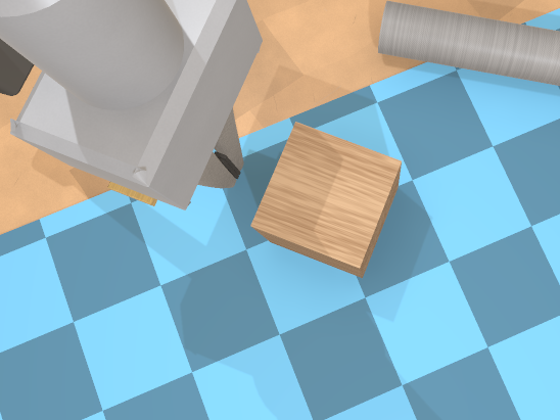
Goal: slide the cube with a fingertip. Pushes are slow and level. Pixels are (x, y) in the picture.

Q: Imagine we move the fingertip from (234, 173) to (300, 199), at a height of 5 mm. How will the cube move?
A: It slides along with almost no turn.
